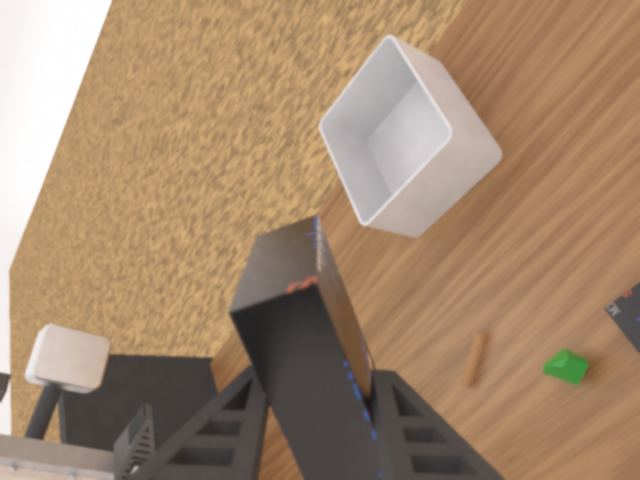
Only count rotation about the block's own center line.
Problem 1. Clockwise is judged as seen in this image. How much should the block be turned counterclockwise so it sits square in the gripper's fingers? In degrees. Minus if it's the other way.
-23
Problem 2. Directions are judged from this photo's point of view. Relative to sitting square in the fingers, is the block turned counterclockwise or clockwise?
counterclockwise
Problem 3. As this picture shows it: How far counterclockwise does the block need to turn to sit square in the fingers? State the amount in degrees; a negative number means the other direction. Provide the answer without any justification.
-23
